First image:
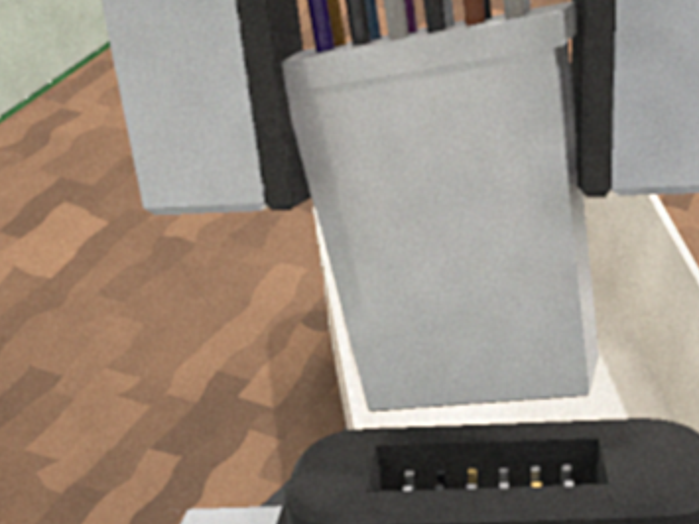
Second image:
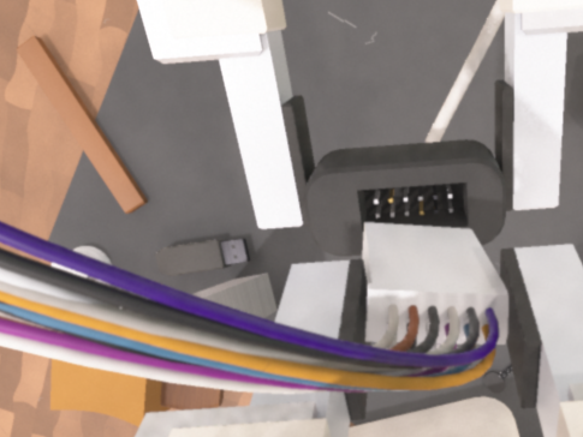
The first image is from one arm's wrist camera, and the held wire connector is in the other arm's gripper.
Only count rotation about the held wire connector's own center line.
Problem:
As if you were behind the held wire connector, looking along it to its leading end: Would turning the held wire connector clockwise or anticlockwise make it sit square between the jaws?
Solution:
anticlockwise
